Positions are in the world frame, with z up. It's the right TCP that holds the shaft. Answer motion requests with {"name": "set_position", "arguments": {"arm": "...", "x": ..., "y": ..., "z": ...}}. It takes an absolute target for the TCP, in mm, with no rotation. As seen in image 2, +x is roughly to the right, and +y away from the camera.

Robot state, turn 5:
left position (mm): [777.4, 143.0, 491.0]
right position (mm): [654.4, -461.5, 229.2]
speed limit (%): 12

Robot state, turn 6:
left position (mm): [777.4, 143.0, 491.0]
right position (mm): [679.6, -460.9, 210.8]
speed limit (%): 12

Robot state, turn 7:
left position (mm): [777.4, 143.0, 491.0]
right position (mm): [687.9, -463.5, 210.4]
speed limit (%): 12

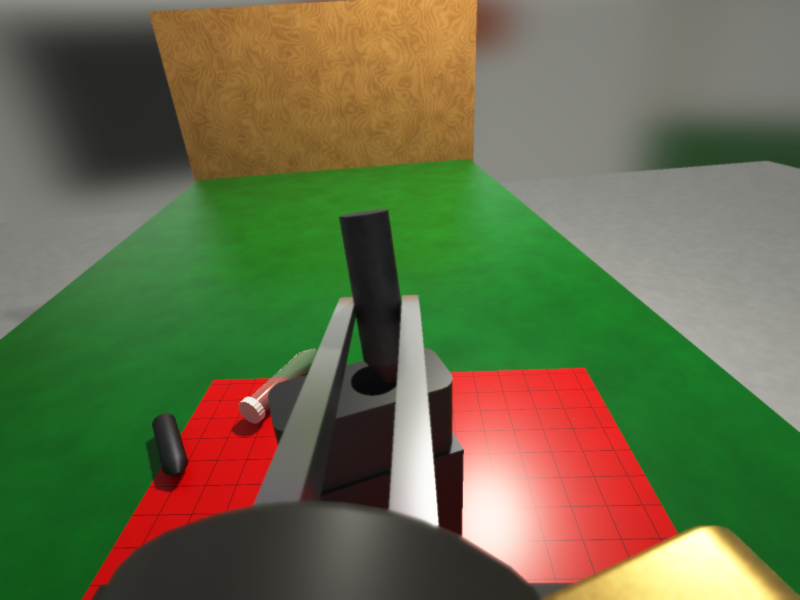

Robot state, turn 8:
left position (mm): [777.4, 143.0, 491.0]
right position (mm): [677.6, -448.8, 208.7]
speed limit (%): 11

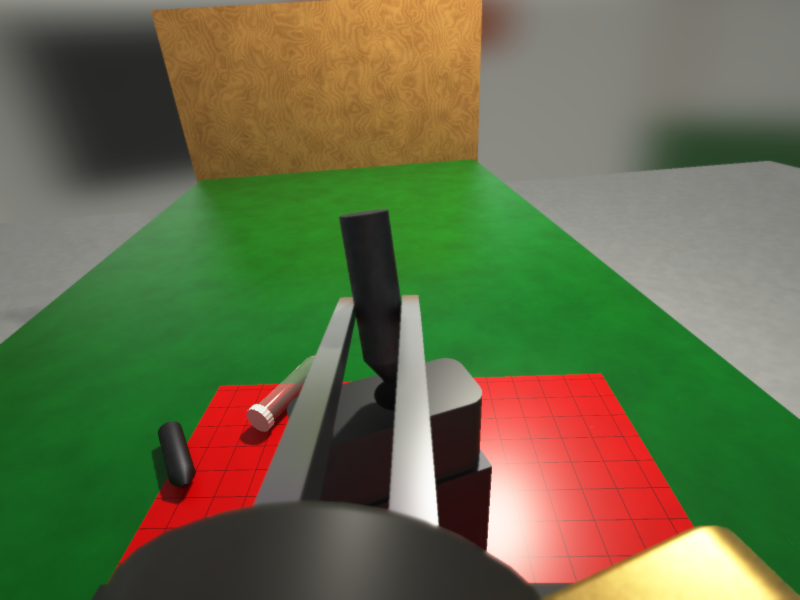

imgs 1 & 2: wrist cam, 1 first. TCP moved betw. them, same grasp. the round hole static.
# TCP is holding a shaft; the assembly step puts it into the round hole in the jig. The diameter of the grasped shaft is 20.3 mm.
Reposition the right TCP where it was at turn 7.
{"name": "set_position", "arguments": {"arm": "right", "x": 687.9, "y": -463.5, "z": 210.4}}
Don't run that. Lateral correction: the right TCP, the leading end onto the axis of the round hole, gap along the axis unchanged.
{"name": "set_position", "arguments": {"arm": "right", "x": 681.8, "y": -447.3, "z": 208.7}}
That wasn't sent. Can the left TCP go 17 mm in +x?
{"name": "set_position", "arguments": {"arm": "left", "x": 794.4, "y": 143.0, "z": 491.0}}
